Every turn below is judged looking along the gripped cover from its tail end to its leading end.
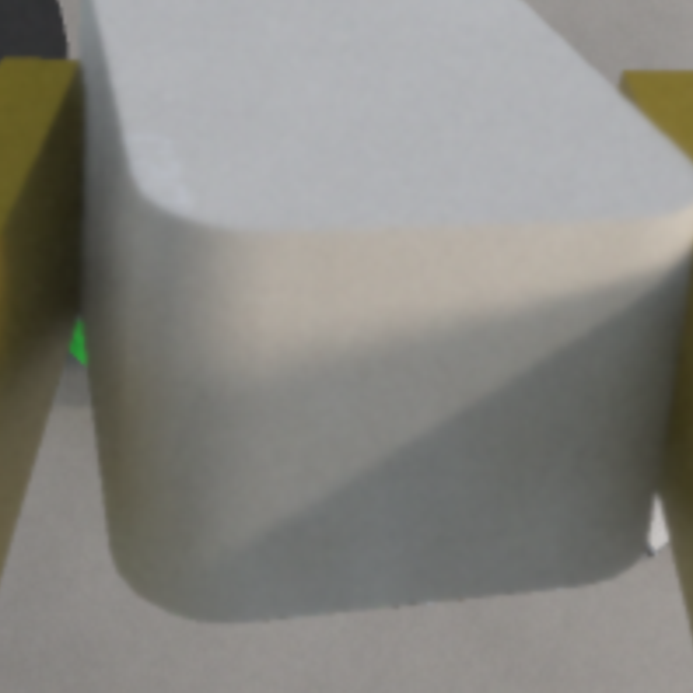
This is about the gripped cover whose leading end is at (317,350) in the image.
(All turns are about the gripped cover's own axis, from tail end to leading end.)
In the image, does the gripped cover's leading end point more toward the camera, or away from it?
away

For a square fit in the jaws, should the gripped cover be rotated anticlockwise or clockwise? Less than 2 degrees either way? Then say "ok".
clockwise
